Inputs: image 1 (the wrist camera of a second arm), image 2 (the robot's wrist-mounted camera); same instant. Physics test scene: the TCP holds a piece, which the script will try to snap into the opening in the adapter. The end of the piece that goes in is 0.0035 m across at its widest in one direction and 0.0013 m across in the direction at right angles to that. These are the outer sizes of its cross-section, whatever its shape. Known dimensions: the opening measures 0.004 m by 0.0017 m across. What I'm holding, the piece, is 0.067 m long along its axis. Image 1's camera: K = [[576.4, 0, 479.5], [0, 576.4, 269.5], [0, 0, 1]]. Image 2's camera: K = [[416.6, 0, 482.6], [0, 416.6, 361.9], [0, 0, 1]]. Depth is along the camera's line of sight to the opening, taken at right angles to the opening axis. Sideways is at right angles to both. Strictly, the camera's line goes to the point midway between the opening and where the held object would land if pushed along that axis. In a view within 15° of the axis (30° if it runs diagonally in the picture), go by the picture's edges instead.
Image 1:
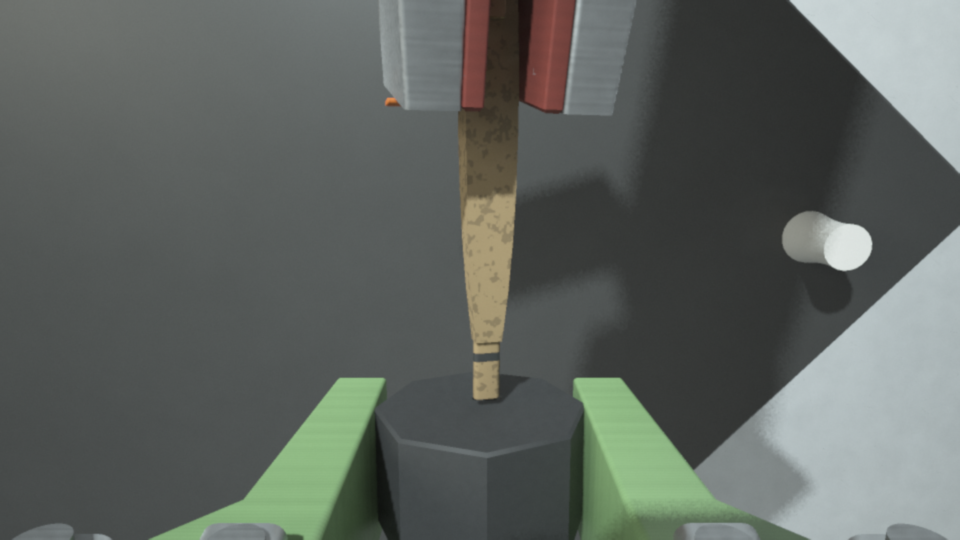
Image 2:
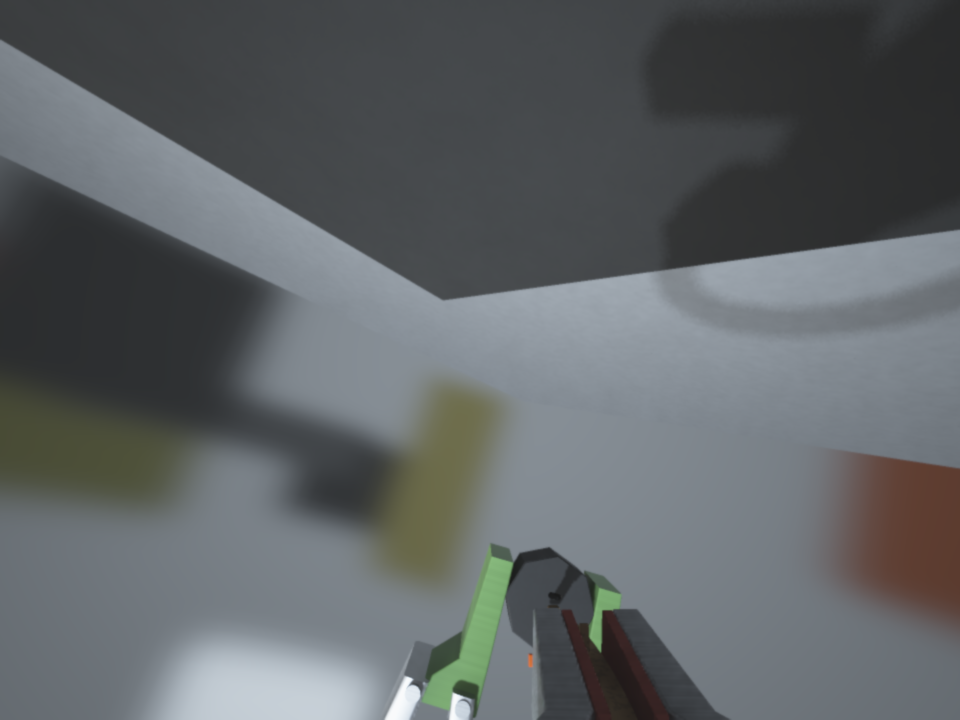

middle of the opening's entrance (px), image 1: (486, 397)
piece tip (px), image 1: (486, 397)
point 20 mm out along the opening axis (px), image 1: (486, 253)
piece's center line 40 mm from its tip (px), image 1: (487, 83)
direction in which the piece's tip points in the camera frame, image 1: [0.00, 0.99, 0.15]
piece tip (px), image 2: (553, 607)
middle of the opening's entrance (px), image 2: (554, 596)
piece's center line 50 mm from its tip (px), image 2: (601, 689)
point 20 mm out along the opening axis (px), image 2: (568, 617)
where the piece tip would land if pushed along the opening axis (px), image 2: (552, 606)
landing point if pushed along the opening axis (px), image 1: (486, 405)
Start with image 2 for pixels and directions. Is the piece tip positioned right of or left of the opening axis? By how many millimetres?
left, 2.2 mm
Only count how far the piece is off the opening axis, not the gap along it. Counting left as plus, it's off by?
2.2 mm
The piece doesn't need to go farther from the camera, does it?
No, it doesn't.
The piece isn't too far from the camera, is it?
Yes, it is.
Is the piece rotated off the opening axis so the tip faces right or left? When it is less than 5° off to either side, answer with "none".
none
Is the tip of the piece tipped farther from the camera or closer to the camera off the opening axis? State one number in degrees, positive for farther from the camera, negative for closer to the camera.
0
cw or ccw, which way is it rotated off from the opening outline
ccw
